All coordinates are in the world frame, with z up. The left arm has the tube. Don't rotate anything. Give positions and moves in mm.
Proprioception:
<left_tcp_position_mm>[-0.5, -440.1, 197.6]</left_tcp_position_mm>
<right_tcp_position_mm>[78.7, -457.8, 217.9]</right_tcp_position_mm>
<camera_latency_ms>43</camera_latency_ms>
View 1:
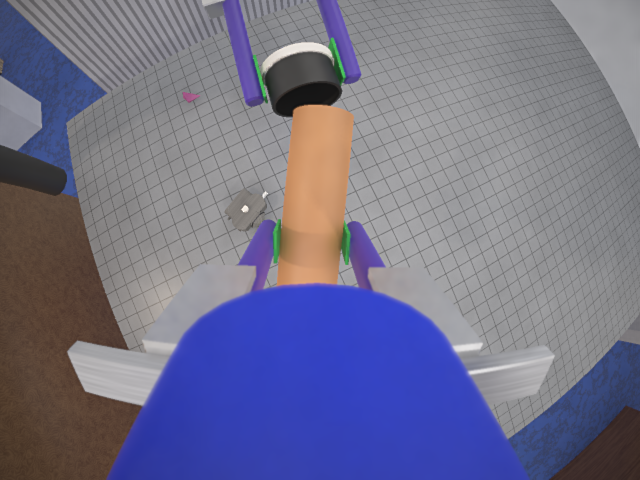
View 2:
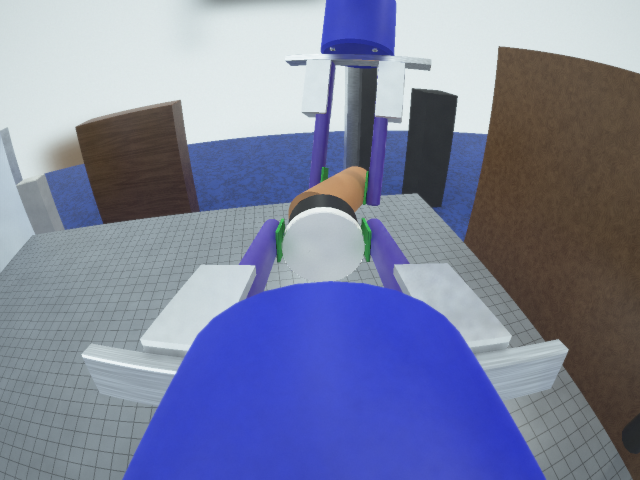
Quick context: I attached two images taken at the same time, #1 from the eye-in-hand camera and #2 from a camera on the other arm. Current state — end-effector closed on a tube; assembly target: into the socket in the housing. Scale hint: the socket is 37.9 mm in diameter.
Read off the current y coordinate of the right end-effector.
-457.8 mm

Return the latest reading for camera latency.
43 ms
